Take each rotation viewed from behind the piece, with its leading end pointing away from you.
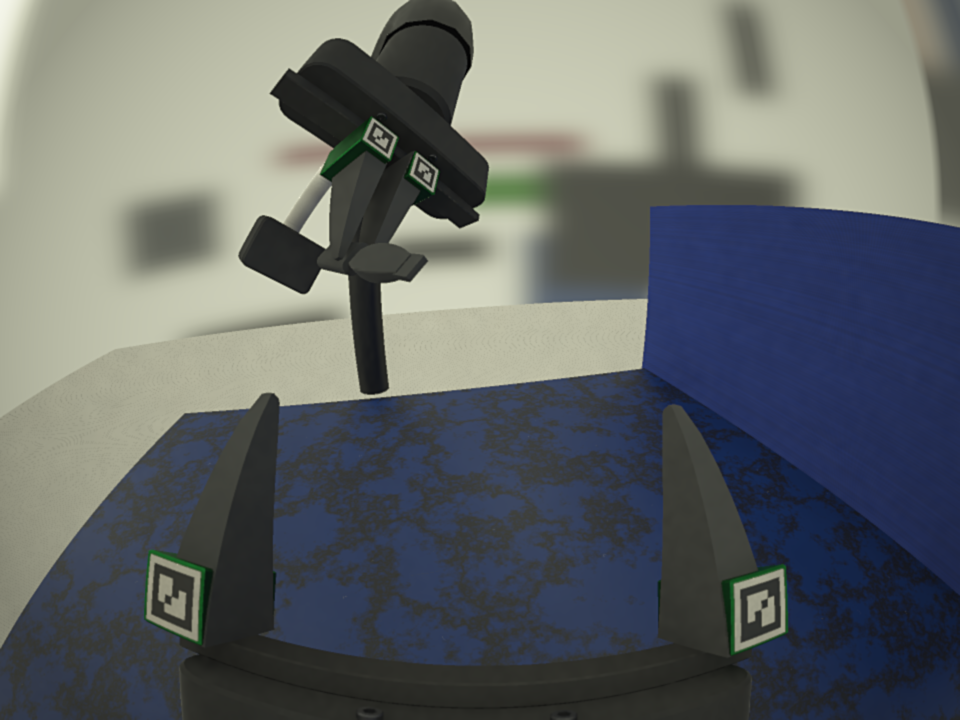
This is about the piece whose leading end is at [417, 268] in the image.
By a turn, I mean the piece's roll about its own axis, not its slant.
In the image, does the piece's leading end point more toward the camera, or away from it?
Toward

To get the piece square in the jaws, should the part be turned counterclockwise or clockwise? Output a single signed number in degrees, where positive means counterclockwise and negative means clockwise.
-17
